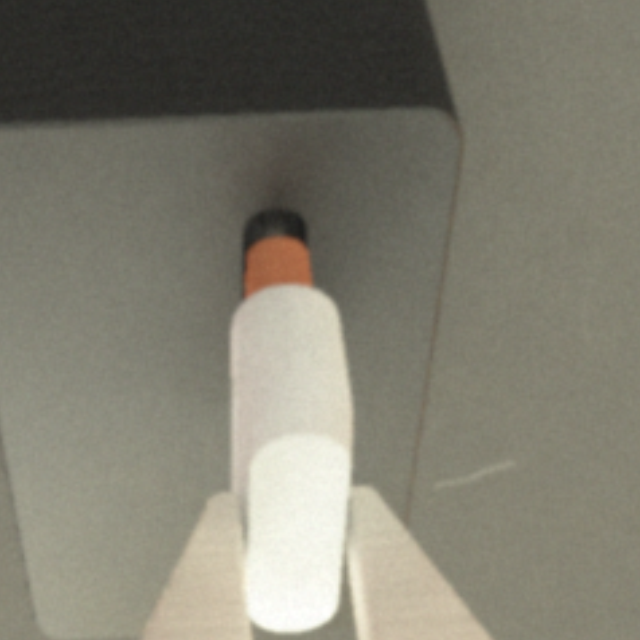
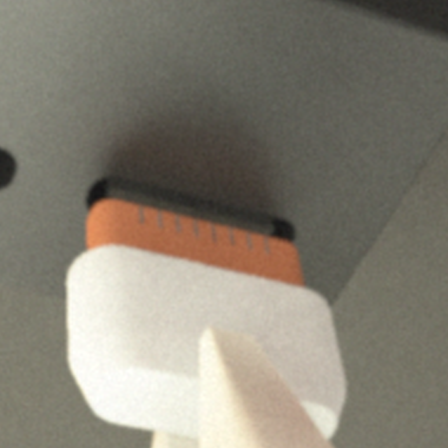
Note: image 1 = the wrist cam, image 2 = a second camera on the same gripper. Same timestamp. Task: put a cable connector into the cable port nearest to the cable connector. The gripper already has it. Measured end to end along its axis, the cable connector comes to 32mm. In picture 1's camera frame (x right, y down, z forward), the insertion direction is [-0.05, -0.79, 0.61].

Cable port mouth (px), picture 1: (272,316)
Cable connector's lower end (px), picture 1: (274,341)
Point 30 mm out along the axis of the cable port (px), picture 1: (292,492)
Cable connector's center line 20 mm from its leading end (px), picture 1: (287,458)
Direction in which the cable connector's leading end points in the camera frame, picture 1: [-0.05, -0.79, 0.61]
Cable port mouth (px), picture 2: (192,218)
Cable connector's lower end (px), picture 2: (194,239)
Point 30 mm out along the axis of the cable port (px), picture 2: (211,372)
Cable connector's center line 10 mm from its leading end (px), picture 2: (200,288)
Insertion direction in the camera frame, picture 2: [-0.05, -0.79, 0.61]
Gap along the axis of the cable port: 0.46 cm
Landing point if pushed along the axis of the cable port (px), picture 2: (191,217)
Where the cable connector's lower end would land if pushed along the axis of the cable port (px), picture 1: (272,317)
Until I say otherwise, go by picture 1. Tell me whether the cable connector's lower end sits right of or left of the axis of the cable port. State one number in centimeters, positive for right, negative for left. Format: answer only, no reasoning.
-0.01
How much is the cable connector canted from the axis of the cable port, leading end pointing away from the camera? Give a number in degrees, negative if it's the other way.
0
